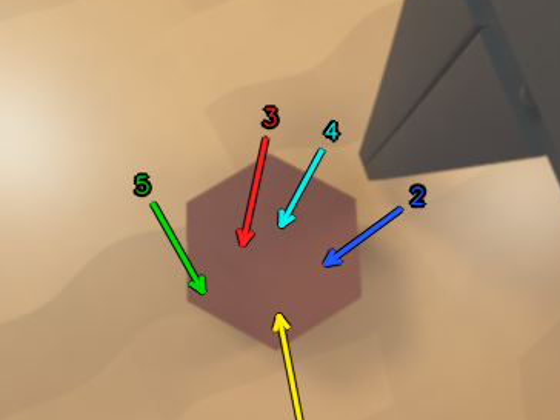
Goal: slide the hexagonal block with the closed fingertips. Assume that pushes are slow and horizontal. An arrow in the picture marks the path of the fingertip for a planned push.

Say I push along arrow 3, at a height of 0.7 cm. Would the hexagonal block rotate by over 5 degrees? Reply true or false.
true

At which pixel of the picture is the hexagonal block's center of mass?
[268, 255]

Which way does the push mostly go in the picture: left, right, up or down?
down
